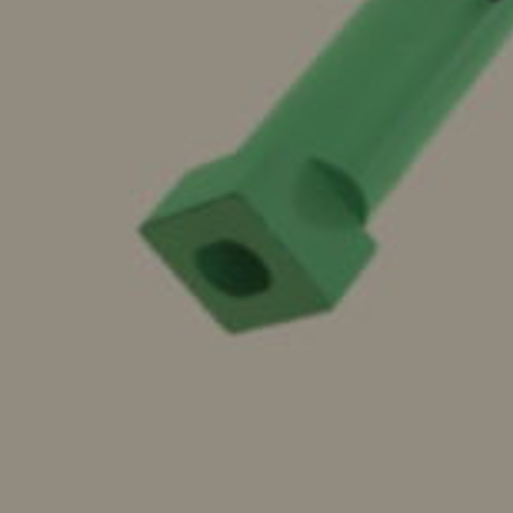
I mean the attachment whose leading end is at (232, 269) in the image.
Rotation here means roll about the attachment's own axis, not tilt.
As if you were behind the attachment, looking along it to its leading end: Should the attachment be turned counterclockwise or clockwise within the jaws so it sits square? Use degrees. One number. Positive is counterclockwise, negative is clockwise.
-11
